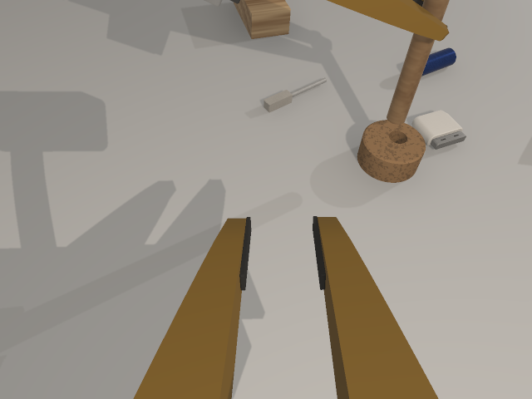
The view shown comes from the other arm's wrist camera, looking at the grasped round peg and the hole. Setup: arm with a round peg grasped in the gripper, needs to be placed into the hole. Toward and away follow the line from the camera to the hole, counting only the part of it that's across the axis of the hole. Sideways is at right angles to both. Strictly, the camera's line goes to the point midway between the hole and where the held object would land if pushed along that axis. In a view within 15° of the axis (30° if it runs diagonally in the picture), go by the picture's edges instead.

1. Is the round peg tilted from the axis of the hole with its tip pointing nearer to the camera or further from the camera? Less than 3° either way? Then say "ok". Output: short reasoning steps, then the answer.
Tip at [395, 118]
50 mm back along its center line: [417, 54]
If it were straight, that would be at [417, 56]
The difference has a component of 1.9 px further from the camera
At about 0.9 px/mm, that's 1.9 / 0.9 = 2.1 mm
Its back end leans asin(2.1 / 50) = 2° that way, so its tip points nearer to the camera
Final answer: ok

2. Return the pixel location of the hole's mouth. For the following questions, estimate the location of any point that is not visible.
[398, 137]

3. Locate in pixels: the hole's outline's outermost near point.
[396, 143]

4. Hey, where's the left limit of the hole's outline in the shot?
[389, 134]

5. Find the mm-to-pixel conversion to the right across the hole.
1.4

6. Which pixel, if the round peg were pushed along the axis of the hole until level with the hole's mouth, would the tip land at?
[389, 136]
